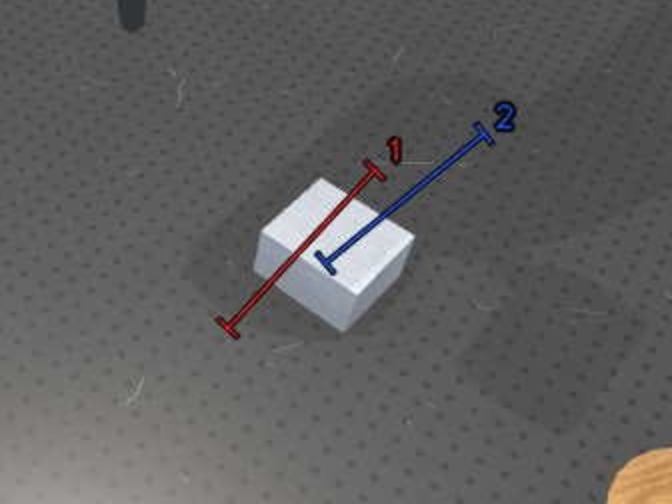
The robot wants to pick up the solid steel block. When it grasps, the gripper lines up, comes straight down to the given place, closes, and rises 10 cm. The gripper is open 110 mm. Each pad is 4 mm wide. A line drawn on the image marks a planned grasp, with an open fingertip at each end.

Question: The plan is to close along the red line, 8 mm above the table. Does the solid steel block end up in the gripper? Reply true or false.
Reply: true
